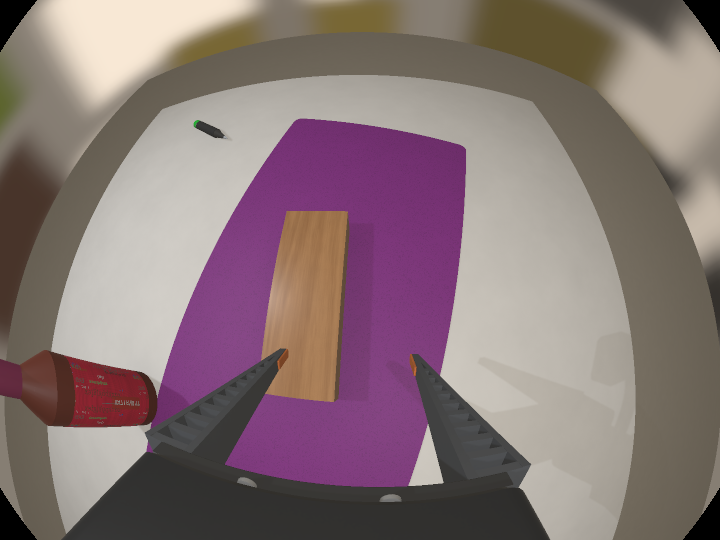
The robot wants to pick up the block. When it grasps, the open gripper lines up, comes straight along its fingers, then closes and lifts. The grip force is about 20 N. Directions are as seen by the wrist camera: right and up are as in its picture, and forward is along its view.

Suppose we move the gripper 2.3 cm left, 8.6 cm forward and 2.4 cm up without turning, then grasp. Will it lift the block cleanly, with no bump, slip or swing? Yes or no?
No

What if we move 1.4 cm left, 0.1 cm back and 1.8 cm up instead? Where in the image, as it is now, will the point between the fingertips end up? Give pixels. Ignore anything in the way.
[323, 328]

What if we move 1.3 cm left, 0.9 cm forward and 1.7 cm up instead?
[327, 325]

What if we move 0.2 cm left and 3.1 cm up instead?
[344, 304]

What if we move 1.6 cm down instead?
[348, 381]
